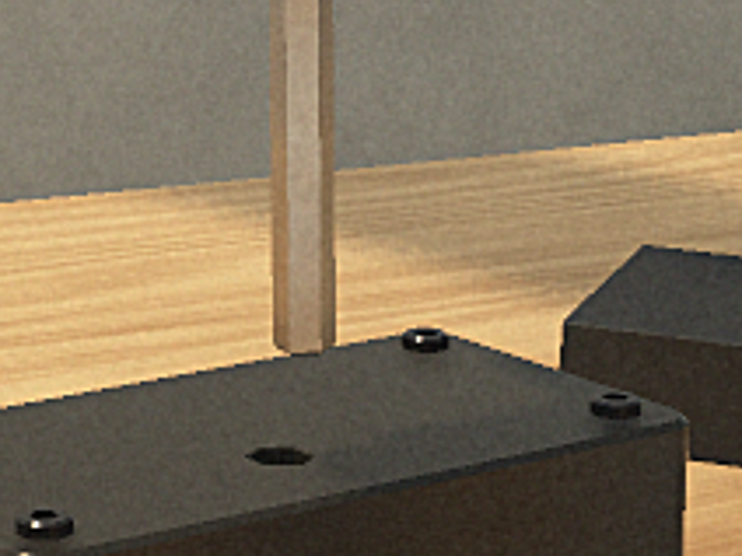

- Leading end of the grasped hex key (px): [304, 347]
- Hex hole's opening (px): [280, 456]
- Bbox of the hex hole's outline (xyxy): [248, 447, 313, 465]
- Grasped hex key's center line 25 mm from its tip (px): [301, 47]
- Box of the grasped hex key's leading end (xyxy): [274, 339, 334, 356]
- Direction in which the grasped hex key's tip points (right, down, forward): [0.02, 0.97, 0.24]
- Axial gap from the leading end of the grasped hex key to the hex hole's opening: 10 mm
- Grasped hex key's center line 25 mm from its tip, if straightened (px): [307, 44]
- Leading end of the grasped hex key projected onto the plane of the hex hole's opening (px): [303, 463]
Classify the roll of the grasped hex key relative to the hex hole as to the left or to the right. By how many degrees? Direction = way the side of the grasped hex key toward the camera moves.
Left, 5°
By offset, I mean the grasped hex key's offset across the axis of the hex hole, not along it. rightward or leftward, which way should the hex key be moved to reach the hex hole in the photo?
leftward
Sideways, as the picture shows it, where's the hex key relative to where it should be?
Too far right
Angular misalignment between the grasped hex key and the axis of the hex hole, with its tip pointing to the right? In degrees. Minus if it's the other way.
1
